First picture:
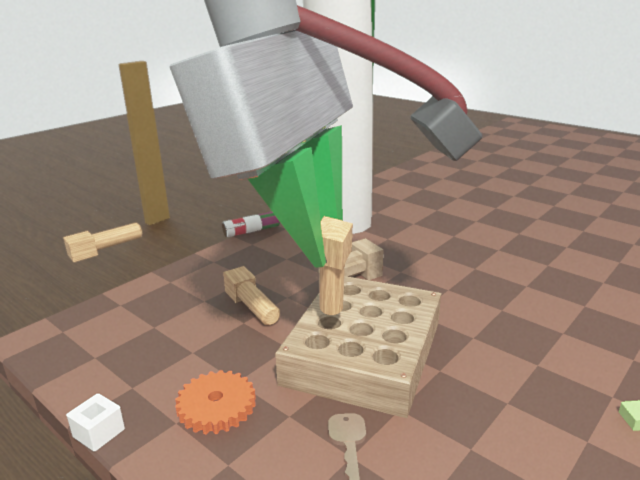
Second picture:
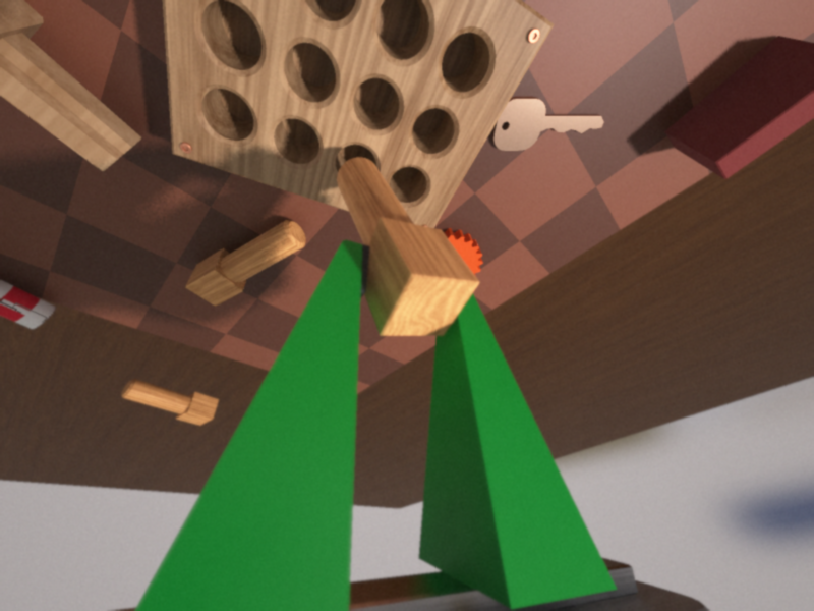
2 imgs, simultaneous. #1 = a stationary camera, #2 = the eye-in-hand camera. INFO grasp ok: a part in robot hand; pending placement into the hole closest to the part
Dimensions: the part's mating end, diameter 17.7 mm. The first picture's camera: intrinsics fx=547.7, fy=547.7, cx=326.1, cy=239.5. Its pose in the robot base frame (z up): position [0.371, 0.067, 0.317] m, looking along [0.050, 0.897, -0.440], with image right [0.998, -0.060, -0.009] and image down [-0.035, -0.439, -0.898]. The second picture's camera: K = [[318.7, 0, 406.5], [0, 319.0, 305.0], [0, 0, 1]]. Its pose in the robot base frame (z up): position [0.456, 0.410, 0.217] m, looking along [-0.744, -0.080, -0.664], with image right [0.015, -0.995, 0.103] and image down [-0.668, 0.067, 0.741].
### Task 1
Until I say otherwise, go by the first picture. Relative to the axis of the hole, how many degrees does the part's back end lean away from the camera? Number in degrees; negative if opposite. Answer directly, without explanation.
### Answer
-14

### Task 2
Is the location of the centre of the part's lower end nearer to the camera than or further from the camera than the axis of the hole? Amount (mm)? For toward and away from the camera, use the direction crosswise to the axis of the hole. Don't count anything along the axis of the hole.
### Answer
Nearer, 0.5 mm
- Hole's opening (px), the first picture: (329, 321)
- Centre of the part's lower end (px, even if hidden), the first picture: (331, 308)
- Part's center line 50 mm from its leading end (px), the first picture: (332, 259)
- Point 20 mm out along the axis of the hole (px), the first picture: (329, 299)
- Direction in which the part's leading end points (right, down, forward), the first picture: [-0.01, 0.76, 0.65]
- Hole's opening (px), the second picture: (356, 167)
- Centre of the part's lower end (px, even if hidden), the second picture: (357, 177)
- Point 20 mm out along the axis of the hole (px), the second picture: (356, 189)
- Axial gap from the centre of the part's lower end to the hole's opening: 12.3 mm
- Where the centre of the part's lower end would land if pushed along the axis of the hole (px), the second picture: (357, 163)
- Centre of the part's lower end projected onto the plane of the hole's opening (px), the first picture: (331, 321)

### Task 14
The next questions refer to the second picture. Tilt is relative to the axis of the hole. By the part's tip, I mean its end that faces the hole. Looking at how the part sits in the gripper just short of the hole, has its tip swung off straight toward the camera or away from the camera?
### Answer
Its tip has swung 2° away from the camera.

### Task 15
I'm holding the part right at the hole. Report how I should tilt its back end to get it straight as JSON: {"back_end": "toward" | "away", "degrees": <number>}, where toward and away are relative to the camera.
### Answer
{"back_end": "away", "degrees": 2}
